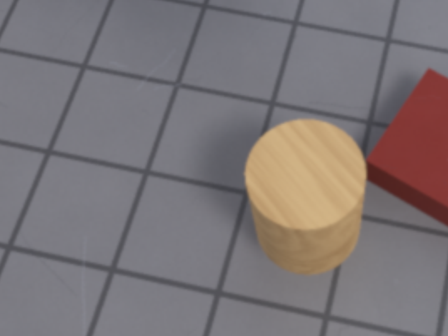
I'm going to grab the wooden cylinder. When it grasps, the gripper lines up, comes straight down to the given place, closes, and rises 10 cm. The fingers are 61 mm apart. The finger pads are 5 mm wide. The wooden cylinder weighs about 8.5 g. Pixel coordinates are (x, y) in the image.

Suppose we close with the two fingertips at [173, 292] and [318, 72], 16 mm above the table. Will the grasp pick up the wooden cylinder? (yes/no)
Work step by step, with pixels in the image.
Way in: clear.
The fingers overlap it by 14 mm from their tips.
They only catch its edge, so the first finger pushes it aside.
Answer: no
